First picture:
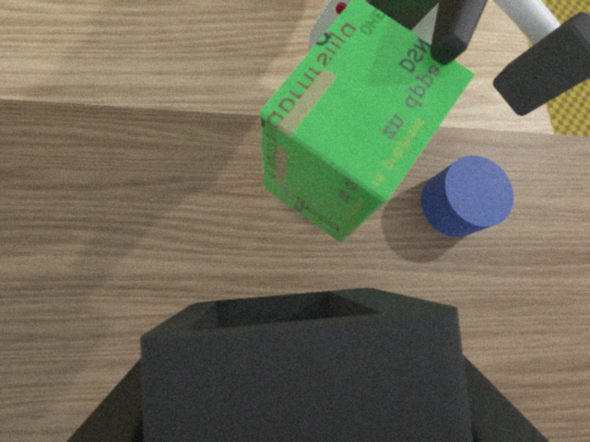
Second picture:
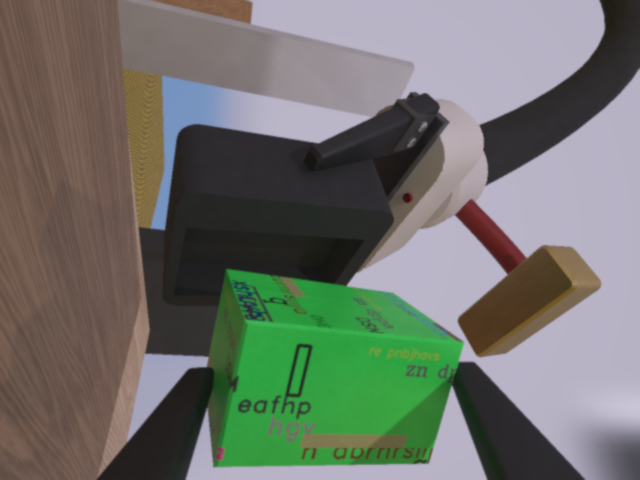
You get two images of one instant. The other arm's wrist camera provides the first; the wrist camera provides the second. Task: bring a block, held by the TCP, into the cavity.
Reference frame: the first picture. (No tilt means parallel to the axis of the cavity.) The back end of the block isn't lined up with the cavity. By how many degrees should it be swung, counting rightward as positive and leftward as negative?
-40°
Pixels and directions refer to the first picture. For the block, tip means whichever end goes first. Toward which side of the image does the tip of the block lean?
Left
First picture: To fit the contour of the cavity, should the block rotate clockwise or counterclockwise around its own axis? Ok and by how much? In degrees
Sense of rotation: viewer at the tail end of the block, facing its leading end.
Counterclockwise, 4 degrees
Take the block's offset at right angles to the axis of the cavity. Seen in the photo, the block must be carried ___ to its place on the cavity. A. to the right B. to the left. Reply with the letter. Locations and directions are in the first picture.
B
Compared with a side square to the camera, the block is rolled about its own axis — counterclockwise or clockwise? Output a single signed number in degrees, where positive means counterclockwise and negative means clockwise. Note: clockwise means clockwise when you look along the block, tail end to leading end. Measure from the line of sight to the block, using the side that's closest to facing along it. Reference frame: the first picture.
-5
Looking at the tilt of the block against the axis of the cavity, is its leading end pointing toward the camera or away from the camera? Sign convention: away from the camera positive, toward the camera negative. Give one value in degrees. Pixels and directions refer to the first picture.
-10
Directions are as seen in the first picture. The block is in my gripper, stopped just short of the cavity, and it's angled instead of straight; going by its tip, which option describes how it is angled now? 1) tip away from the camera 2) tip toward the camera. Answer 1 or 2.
2
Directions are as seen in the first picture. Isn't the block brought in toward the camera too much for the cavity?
Yes
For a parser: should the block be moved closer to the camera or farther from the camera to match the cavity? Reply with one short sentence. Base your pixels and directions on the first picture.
It should be moved farther from the camera.
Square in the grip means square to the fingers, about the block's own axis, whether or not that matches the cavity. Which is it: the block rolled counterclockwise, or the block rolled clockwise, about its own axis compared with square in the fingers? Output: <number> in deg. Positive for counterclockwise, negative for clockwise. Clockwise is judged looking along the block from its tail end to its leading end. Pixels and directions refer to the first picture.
-15
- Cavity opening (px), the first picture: x=278, y=305
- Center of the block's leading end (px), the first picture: x=308, y=193
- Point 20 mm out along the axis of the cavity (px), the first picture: x=273, y=239
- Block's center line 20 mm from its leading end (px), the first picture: x=346, y=144
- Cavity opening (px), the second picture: x=267, y=268
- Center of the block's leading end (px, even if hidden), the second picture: x=303, y=332
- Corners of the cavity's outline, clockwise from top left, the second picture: x=186, y=227, x=365, y=239, x=325, y=296, x=173, y=295
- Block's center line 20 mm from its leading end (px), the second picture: x=321, y=360
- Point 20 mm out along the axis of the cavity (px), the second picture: x=273, y=313
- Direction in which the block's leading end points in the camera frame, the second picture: [-0.30, -0.21, 0.93]
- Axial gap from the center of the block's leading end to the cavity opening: 33 mm
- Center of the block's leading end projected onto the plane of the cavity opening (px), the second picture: x=288, y=251
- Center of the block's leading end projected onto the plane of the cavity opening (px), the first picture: x=318, y=304
